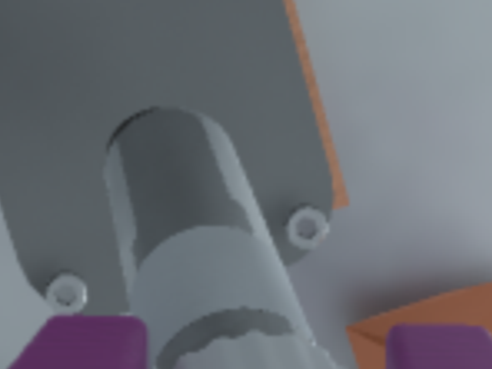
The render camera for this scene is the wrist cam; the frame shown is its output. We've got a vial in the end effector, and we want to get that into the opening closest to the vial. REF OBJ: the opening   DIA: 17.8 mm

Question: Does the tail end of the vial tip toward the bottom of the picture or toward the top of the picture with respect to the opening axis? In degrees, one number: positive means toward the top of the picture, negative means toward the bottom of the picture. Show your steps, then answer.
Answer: Tip at [170, 167]
50 mm back along its center line: [220, 333]
If it were straight, that would be at [153, 256]
The difference has a component of 80.9 px toward the bottom of the picture
At about 9.51 px/mm, that's 80.9 / 9.51 = 8.5 mm
Its tail end leans asin(8.5 / 50) = 10° that way, so its tip points toward the top of the picture
Answer: -10
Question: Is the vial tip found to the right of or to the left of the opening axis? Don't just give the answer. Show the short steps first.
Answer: Tip at [170, 167], opening at [164, 168]
Gap along the axis ≈ 18.9 mm
Pushed straight in, it lands at [175, 144]
Its miss has a component of 11.0 px to the right
Scale that way ≈ 7.03 px/mm
Offset = 11.0 / 7.03 = 1.6 mm
Answer: Right
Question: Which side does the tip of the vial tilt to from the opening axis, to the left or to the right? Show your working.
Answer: Tip at [170, 167]
50 mm back along its center line: [220, 333]
If it were straight, that would be at [153, 256]
The difference has a component of 66.4 px to the right
At about 9.82 px/mm, that's 66.4 / 9.82 = 6.8 mm
Its tail end leans asin(6.8 / 50) = 8° that way, so its tip points to the left
Answer: Left
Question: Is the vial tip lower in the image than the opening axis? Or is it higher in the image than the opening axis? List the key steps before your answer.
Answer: Tip at [170, 167], opening at [164, 168]
Gap along the axis ≈ 18.9 mm
Pushed straight in, it lands at [175, 144]
Its miss has a component of 24.8 px toward the top of the picture
Scale that way ≈ 6.93 px/mm
Offset = 24.8 / 6.93 = 3.6 mm
Answer: Higher
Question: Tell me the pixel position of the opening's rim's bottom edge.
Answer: [164, 229]
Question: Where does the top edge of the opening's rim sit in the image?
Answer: [163, 107]
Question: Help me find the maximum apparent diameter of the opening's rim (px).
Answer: 125 px
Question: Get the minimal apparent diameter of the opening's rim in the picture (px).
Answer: 121 px
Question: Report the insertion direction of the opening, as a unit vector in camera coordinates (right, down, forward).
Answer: [0.00, -0.21, 0.98]
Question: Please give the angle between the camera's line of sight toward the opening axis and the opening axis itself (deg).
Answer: 11°
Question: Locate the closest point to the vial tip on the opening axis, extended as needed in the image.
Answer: [158, 194]
